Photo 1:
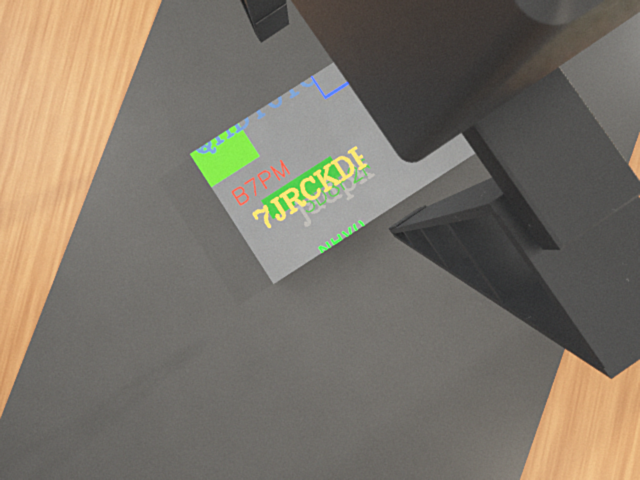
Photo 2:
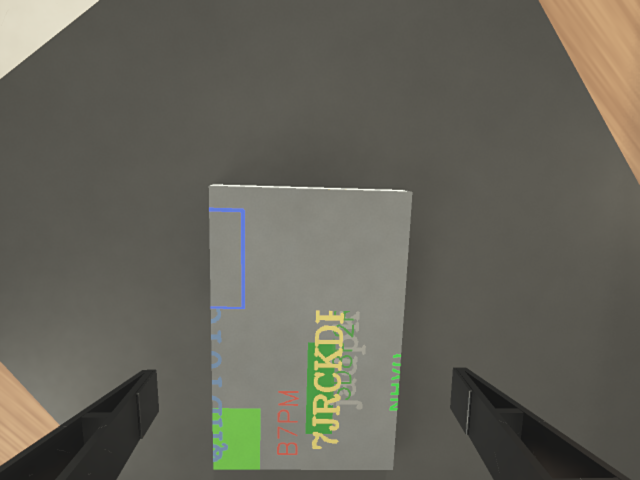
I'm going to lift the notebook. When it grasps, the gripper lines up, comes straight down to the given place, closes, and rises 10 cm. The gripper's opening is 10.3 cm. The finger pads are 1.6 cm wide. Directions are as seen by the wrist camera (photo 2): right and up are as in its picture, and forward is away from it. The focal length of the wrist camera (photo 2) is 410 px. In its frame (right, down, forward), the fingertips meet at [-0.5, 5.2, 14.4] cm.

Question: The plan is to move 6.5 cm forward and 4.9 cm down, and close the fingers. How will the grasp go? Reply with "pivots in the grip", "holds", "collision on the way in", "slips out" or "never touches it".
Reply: holds
